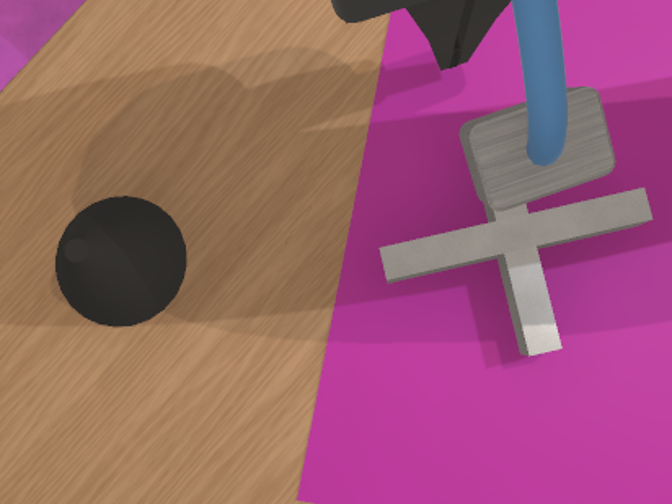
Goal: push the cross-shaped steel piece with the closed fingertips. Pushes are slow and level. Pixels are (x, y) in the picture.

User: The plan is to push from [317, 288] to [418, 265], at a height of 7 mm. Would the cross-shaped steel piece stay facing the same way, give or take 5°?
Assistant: Yes
